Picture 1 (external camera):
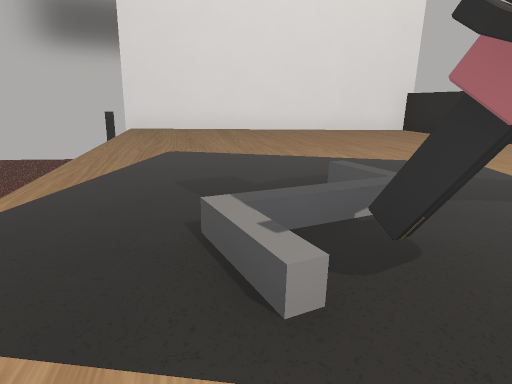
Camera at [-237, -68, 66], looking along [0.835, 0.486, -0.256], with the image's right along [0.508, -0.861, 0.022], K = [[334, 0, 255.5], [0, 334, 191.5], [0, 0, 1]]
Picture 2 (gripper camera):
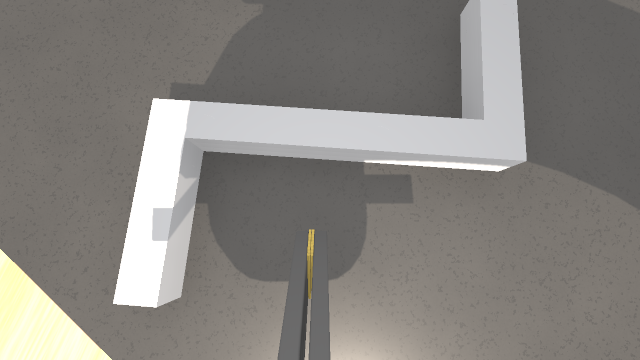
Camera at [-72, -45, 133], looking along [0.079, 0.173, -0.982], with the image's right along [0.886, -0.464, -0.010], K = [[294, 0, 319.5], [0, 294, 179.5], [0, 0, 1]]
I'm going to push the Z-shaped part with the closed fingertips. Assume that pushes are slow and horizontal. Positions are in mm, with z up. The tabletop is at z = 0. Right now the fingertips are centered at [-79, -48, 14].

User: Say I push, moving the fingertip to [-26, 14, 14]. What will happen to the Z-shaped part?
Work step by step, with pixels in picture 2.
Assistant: The push goes from [312, 249] to [353, 66].
In picture 2, it goes mostly up.
The center of mass is at [333, 136].
The push's line passes through the center of mass.
Pushing up, through the center of mass, slides it with almost no turn.
Answer: It slides along with almost no turn.
